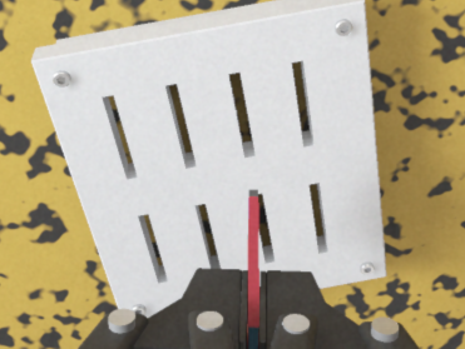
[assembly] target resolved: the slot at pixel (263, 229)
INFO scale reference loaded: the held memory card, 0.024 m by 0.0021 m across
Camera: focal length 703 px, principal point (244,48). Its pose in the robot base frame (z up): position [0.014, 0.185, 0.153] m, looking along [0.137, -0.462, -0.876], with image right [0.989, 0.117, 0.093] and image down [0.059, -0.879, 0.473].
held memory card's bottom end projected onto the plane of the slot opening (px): (244,169)

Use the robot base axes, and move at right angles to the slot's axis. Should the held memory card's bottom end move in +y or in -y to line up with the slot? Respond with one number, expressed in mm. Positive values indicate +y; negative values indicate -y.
-19.7

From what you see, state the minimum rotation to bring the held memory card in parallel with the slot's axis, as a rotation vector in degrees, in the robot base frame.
[-10, 5, 0]

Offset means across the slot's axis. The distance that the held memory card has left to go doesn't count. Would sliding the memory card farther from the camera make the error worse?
No

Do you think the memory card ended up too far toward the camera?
Yes
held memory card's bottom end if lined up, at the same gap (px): (273,287)
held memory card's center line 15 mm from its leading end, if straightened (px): (260,273)
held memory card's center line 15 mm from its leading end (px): (252,282)

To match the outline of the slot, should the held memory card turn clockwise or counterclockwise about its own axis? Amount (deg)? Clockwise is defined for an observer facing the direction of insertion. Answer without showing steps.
9° counterclockwise

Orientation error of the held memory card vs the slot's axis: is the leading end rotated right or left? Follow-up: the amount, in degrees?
7° right

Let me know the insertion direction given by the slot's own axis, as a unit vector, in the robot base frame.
[0.00, 0.00, -1.00]
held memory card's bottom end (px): (252,223)
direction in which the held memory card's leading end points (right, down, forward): [0.01, -0.62, 0.79]

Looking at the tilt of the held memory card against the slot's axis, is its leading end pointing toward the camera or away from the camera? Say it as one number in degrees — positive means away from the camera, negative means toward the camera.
-9

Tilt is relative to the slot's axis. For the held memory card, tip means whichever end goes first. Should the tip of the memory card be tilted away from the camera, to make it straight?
Yes
